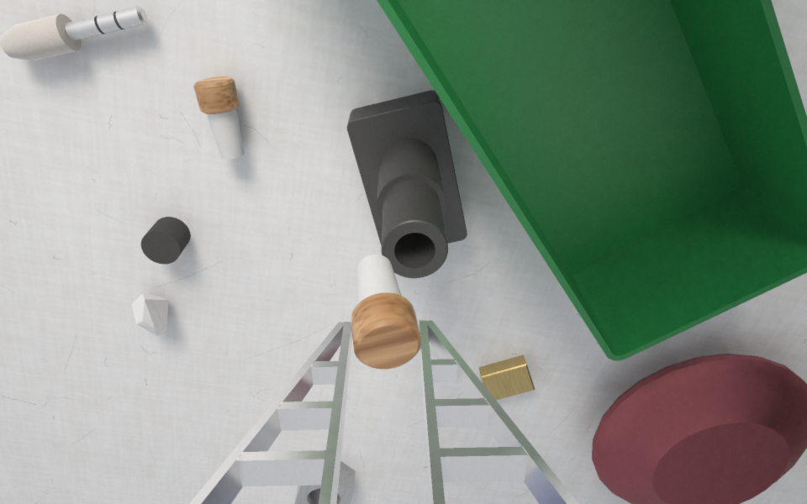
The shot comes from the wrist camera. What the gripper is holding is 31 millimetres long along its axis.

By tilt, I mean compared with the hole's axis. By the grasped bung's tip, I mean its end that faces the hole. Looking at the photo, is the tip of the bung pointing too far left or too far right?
It's pointing too far left.

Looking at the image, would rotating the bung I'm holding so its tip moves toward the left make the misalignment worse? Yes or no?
Yes

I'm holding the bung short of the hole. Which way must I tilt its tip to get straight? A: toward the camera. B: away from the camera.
B

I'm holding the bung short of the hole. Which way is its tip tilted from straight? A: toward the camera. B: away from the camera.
A

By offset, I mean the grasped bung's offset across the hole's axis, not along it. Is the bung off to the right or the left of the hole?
It's off to the left.
